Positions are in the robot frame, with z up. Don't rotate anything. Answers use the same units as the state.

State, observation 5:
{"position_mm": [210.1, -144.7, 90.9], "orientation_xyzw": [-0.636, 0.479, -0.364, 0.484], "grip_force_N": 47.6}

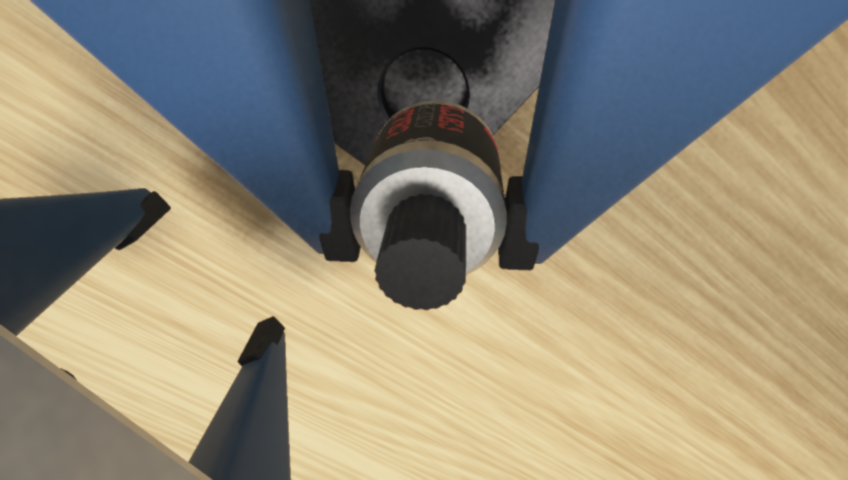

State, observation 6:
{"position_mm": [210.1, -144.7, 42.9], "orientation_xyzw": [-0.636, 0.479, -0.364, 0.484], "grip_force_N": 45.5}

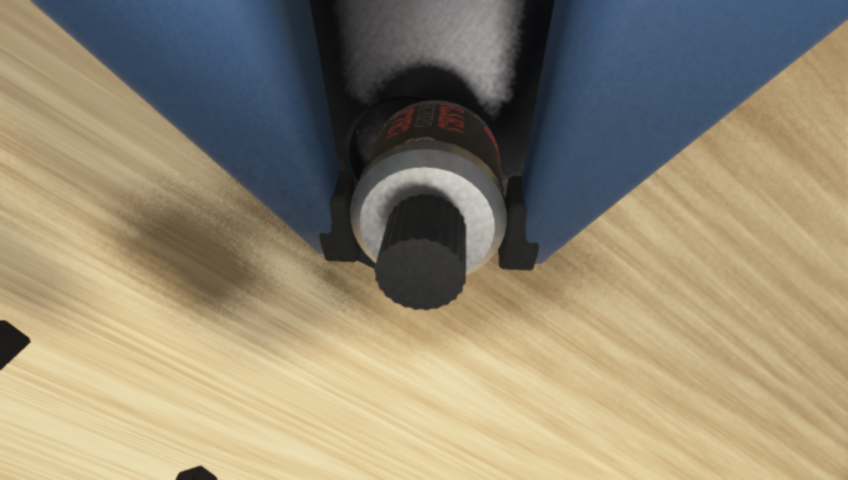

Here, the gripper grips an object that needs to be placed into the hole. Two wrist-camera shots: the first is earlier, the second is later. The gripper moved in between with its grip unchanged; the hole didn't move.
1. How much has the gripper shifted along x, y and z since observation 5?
[0.0, 0.0, -48.0]
